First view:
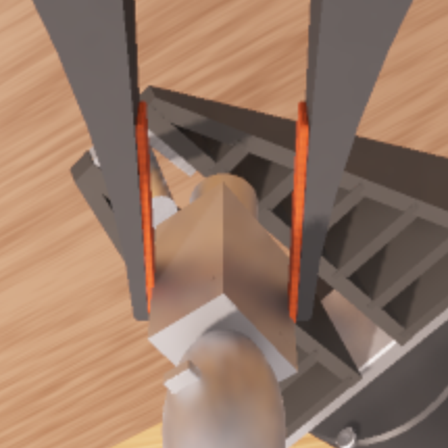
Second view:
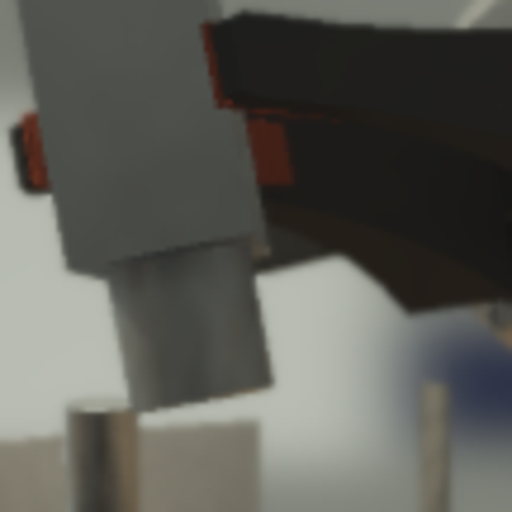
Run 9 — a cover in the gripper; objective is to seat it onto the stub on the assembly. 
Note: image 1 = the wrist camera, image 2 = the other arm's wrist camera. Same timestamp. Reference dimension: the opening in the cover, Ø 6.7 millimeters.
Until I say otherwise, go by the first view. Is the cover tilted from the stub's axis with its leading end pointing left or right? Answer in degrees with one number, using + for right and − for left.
14
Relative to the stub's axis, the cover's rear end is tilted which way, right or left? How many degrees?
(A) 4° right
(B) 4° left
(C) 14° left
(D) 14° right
C
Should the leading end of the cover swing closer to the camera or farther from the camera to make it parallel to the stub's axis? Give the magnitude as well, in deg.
5° closer
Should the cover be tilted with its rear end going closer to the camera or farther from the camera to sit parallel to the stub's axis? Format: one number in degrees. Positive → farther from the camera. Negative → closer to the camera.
5
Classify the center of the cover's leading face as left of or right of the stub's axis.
right
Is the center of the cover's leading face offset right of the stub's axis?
yes
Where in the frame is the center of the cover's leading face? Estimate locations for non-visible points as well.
(223, 202)
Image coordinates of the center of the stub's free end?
(158, 213)
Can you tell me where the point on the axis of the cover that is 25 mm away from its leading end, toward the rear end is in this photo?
(223, 299)
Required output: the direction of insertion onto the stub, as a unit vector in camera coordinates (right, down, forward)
[-0.26, -0.72, 0.65]
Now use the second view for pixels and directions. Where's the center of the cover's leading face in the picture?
(203, 401)
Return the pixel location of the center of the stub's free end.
(101, 403)
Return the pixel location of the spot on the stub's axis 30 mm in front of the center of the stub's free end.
(96, 34)
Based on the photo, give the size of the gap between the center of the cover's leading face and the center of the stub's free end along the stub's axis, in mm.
1.5
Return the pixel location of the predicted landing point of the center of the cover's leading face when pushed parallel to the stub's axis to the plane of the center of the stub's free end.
(203, 420)
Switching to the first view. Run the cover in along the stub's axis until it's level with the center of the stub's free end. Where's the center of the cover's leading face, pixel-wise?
(221, 197)
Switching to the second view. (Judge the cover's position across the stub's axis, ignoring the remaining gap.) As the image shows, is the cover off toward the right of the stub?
Yes
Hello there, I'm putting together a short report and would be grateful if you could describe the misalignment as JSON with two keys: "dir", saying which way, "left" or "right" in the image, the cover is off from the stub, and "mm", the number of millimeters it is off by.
{"dir": "right", "mm": 8.1}
